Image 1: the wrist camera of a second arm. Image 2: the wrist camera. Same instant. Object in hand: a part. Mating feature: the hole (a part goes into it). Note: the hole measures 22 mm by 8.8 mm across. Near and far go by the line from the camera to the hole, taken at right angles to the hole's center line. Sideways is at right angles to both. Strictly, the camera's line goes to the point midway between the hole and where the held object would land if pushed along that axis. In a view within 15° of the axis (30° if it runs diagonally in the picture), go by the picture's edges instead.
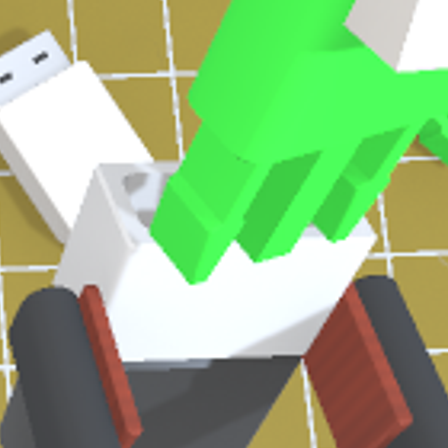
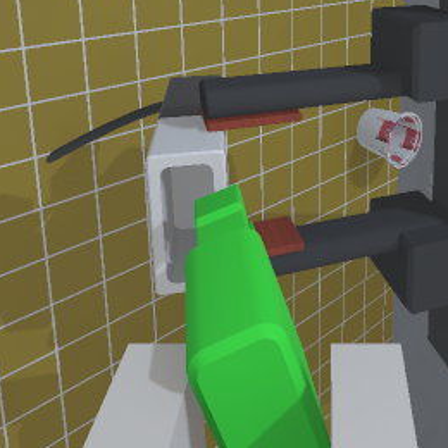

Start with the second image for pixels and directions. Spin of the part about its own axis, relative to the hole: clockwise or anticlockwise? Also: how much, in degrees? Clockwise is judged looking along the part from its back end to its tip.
17 deg anticlockwise

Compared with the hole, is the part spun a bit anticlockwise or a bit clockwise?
anticlockwise

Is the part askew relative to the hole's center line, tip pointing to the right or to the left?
left

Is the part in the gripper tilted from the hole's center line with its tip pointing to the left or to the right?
left

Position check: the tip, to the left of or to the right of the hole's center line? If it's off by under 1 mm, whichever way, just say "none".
right

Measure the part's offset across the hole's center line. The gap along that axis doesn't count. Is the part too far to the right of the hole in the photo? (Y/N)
Y

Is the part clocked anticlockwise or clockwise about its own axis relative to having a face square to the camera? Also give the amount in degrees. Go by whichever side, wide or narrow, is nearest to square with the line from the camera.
10 deg anticlockwise

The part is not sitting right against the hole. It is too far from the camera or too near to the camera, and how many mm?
Too far from the camera, by 2 mm.

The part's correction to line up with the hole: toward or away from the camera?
Toward

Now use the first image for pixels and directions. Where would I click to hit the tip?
[247, 234]

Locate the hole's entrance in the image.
[233, 199]

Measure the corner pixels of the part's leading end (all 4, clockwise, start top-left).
[146, 230], [300, 186], [348, 238], [190, 286]

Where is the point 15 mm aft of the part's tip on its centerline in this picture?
[309, 128]

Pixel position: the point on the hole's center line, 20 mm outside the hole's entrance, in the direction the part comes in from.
[306, 47]

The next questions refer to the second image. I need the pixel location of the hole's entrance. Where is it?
[189, 224]

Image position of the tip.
[234, 237]

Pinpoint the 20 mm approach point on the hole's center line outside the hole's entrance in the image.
[183, 301]

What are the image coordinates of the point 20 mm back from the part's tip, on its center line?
[247, 316]

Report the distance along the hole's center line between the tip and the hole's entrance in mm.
2 mm

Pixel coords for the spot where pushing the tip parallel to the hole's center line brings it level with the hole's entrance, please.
[233, 230]

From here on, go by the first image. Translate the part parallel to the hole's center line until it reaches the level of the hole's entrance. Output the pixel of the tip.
[239, 250]

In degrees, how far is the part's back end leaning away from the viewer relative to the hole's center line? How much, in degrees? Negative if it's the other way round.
-3
